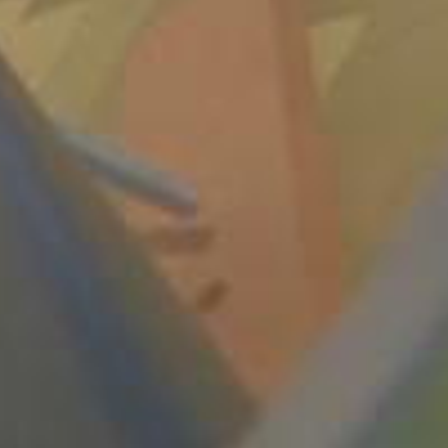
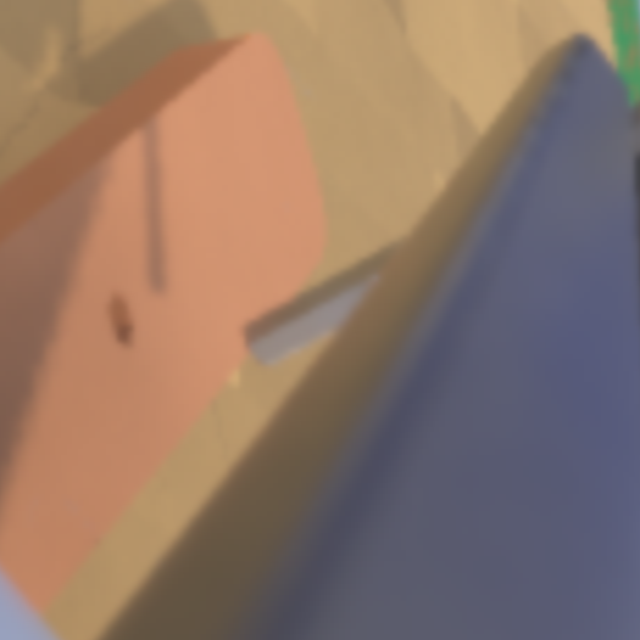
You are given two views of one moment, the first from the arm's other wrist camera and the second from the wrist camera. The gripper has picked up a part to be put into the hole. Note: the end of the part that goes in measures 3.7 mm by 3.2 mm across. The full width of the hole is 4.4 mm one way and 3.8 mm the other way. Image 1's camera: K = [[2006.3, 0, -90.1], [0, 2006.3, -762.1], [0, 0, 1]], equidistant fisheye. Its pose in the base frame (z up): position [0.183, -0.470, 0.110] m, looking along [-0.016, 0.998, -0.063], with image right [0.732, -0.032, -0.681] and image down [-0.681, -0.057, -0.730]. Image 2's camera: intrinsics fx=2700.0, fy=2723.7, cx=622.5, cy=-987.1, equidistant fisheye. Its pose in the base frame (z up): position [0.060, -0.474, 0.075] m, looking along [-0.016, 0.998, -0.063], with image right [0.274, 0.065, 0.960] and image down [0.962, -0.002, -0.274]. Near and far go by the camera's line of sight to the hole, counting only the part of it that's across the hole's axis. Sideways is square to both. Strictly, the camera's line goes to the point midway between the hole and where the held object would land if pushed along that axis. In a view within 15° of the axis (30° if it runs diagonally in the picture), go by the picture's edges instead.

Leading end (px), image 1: x=194, y=206
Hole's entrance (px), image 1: x=209, y=298
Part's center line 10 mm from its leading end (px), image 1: x=103, y=163
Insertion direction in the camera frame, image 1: [0.68, 0.73, 0.06]
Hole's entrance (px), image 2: x=120, y=318
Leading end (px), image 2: x=255, y=346
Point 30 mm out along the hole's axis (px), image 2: x=537, y=238
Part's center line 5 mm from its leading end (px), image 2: x=313, y=314
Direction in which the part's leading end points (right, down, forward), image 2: [-0.84, 0.55, 0.00]
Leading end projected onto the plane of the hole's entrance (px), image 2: x=152, y=364
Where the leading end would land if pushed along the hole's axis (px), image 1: x=245, y=252
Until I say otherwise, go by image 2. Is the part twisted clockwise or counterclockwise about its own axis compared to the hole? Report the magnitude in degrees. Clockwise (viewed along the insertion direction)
Hard to tell from this view: probably between 3° clockwise and 33° counterclockwise. I'd look again from closer, or from another side.
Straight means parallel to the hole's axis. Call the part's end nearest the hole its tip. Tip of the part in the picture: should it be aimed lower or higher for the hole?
higher
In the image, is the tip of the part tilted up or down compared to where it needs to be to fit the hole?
down
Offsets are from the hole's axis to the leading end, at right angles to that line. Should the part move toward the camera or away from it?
toward
